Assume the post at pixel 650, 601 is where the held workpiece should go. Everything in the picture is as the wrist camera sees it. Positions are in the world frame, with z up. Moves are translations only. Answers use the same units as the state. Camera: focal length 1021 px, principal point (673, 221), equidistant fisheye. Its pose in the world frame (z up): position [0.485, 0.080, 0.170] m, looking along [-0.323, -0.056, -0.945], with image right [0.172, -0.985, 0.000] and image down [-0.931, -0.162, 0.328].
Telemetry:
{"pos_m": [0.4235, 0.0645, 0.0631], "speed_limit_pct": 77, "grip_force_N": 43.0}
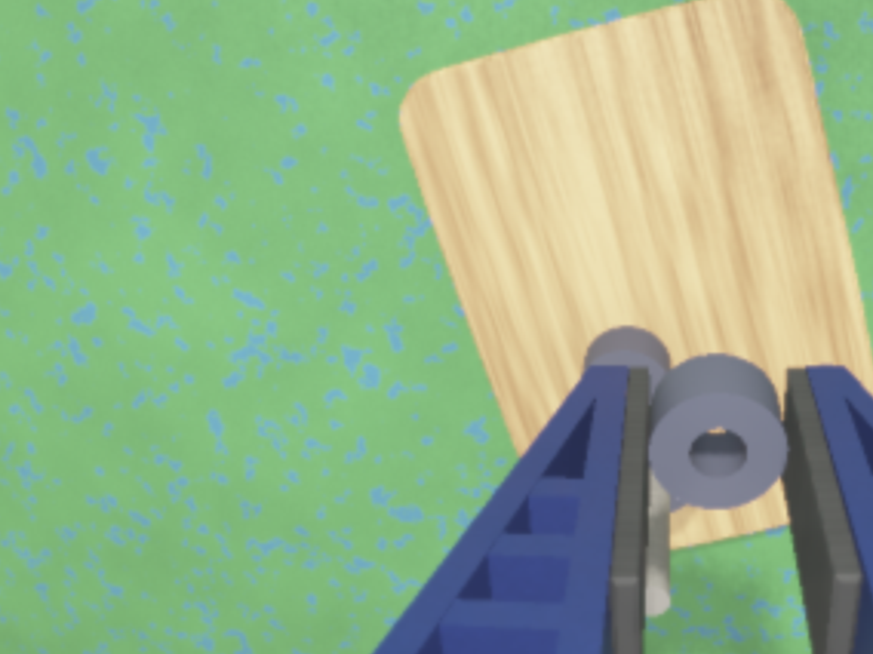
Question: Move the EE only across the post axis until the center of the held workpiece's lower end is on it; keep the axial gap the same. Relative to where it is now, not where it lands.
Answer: [-0.0418, 0.0016, 0.0000]
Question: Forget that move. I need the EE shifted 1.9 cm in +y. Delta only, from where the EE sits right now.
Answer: [0.0000, 0.0190, 0.0000]
